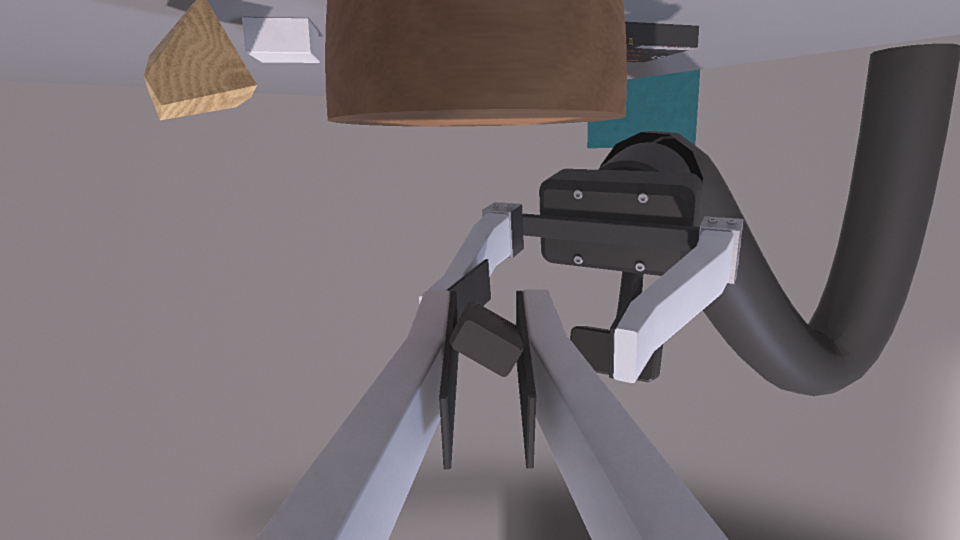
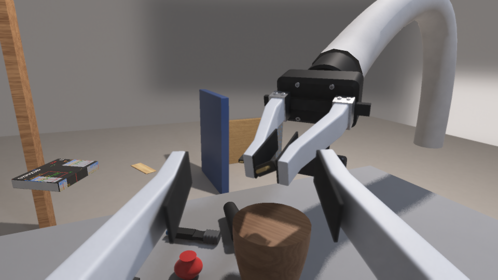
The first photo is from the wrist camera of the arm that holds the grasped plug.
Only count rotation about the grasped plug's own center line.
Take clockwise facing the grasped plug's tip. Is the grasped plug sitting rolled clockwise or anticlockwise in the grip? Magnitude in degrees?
30.5 degrees anticlockwise
